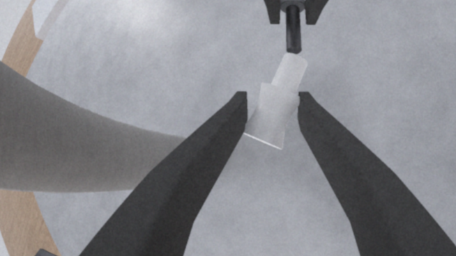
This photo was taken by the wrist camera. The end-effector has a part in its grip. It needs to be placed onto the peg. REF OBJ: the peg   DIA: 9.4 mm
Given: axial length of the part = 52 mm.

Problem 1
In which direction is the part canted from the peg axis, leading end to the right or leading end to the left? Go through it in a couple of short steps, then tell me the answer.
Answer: Leading end at [295, 59]
50 mm back along its center line: [262, 137]
If it were straight, that would be at [297, 144]
The difference has a component of 35.5 px to the left
At about 1.82 px/mm, that's 35.5 / 1.82 = 19.5 mm
Its tail end leans asin(19.5 / 50) = 23° that way, so its leading end points to the right
Answer: Right

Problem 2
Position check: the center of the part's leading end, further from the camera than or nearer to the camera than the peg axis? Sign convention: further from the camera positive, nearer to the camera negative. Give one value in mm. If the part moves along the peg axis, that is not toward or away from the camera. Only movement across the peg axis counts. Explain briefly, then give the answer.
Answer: Leading end at [295, 59], peg at [294, 52]
Gap along the axis ≈ 4.5 mm
Pushed straight on, it lands at [295, 52]
Its miss has a component of 0.6 px further from the camera
Scale that way ≈ 0.71 px/mm
Offset = 0.6 / 0.71 = 0.8 mm
Answer: 0.8

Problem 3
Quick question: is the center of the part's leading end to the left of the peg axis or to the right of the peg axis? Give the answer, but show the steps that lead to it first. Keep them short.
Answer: Leading end at [295, 59], peg at [294, 52]
Gap along the axis ≈ 4.5 mm
Pushed straight on, it lands at [295, 52]
Its miss has a component of 1.7 px to the right
Scale that way ≈ 1.67 px/mm
Offset = 1.7 / 1.67 = 1.0 mm
Answer: Right

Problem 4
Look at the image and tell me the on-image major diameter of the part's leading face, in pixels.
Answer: 25 px

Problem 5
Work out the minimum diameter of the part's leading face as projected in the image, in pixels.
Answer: 10 px

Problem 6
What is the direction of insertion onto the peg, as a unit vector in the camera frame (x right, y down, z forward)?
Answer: [0.00, -0.97, 0.23]

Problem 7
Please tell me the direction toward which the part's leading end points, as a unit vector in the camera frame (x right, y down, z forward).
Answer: [0.39, -0.90, 0.20]
